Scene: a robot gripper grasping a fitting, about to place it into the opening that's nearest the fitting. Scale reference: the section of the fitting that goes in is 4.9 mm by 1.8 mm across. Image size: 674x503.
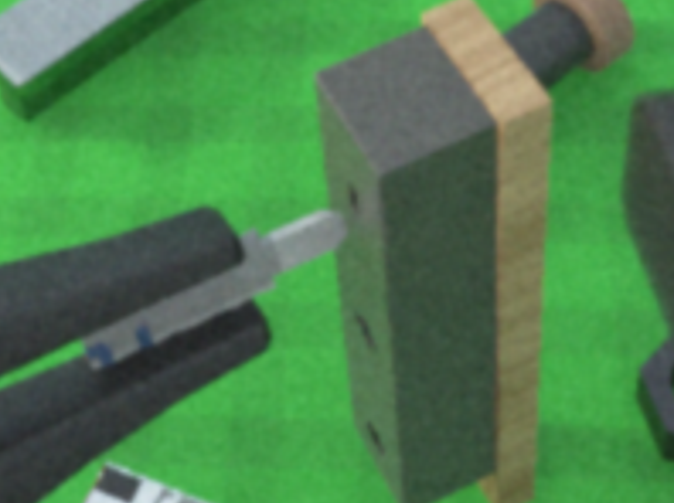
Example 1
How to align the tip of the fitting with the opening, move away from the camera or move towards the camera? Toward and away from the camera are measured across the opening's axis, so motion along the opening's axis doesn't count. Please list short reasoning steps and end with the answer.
Tip at (343, 222), opening at (353, 199)
Gap along the axis ≈ 0.6 mm
Pushed straight in, it lands at (347, 220)
Its miss has a component of 14.3 px away from the camera
Scale that way ≈ 1.7 px/mm
Offset = 14.3 / 1.7 = 8.4 mm
Final answer: towards
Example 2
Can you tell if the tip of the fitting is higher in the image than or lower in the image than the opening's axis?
lower
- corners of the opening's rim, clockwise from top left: (348, 180), (356, 193), (358, 218), (350, 205)
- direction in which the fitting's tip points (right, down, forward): [0.91, -0.35, 0.22]
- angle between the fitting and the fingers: 0 degrees
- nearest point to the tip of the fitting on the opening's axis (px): (349, 201)
